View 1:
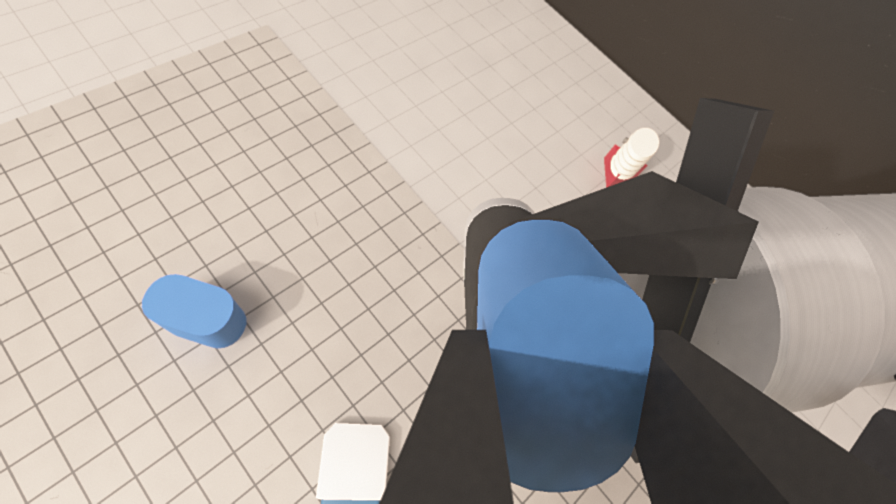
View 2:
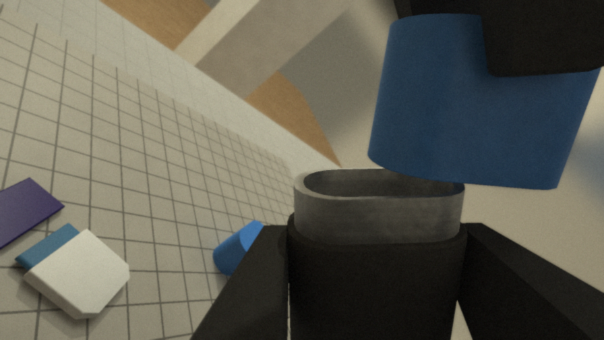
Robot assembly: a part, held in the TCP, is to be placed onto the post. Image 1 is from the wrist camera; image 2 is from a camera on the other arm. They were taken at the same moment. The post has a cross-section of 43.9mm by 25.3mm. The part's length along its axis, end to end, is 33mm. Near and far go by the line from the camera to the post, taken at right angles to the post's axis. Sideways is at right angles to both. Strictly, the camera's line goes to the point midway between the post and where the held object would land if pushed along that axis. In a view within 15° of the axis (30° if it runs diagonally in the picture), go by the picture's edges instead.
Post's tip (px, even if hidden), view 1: (523,367)
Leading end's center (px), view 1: (534,309)
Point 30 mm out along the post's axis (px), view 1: (543,461)
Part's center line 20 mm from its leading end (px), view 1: (550,354)
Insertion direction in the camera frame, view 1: [0.01, -0.46, 0.89]
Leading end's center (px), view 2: (455,168)
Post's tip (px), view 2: (375,180)
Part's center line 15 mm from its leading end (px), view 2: (470,111)
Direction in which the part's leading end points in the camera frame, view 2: [-0.11, 0.95, 0.28]
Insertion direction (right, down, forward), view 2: [0.01, 0.96, 0.29]
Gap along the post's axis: 3.0 mm
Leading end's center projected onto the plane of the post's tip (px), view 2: (454,178)
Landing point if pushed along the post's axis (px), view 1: (532,303)
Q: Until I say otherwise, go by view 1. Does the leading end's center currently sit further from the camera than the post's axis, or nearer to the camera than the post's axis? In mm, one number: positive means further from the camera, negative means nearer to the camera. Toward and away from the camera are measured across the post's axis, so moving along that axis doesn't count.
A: -20.3
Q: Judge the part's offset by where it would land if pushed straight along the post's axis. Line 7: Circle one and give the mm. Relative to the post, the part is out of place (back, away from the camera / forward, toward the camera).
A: Forward, toward the camera, 20.3 mm
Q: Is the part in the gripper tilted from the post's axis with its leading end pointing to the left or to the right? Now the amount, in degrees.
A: 2.0 deg left
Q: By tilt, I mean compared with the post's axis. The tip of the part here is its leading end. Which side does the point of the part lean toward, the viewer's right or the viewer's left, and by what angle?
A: The viewer's left, 2.0°
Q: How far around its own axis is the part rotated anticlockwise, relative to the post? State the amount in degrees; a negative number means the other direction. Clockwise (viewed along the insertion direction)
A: 1.5
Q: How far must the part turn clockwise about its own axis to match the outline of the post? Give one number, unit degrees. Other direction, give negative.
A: 1.5
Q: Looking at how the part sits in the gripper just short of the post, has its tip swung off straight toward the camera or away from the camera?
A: Its tip has swung 6.7° away from the camera.
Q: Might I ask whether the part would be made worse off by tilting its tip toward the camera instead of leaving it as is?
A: No
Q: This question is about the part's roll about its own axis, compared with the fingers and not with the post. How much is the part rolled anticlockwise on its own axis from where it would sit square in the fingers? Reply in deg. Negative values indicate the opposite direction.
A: 0.0
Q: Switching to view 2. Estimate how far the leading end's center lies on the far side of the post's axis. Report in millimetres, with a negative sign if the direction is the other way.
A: 8.4
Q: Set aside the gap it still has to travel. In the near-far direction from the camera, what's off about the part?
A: It's too far from the camera.
